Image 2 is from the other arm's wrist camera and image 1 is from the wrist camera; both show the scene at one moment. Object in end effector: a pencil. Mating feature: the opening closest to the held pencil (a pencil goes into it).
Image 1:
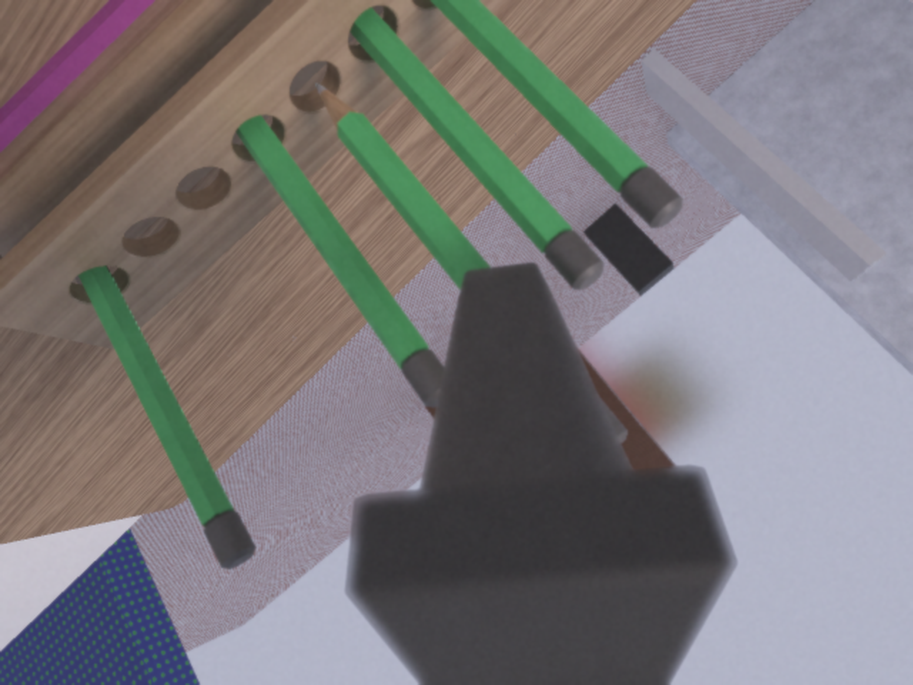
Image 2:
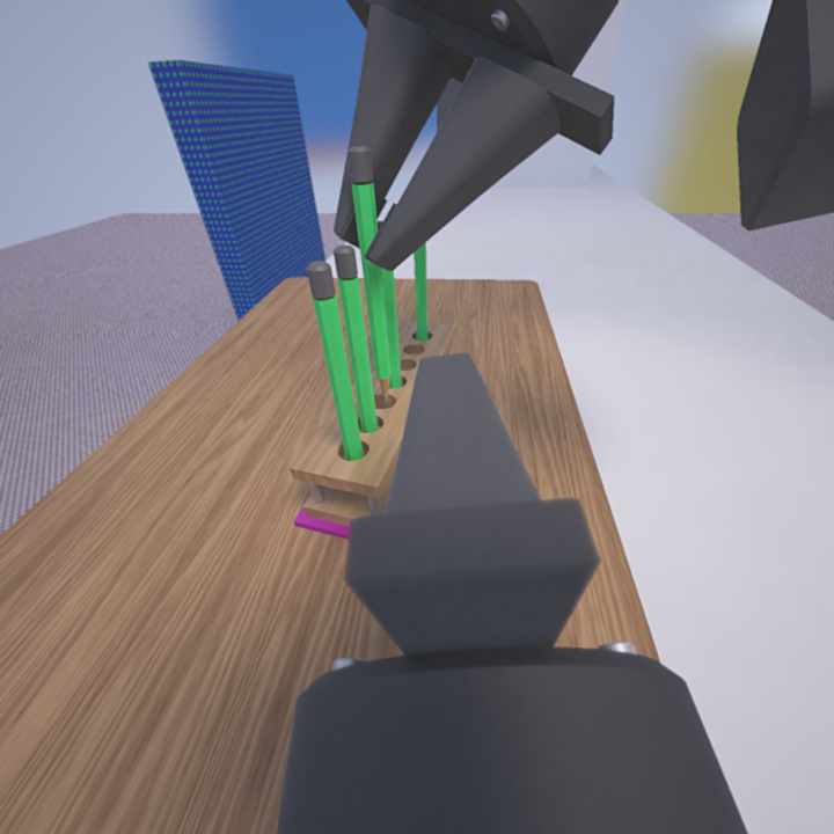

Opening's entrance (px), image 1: (316, 88)
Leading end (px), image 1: (316, 83)
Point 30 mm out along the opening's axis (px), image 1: (383, 173)
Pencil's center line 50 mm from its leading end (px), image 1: (439, 235)
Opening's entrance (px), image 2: (382, 400)
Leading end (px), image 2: (386, 400)
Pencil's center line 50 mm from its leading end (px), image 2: (375, 303)
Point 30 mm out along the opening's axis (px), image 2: (376, 347)
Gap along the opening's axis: 0.14 cm
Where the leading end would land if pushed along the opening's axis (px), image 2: (386, 402)
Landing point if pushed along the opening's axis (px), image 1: (313, 80)

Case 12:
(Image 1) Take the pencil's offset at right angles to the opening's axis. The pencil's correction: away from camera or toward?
Away from the camera.

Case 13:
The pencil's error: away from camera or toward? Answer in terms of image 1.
Toward the camera.

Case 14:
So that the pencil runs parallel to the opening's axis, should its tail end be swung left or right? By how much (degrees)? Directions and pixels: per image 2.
Right, 0.2°

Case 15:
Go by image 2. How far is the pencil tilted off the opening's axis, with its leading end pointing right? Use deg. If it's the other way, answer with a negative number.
0.2
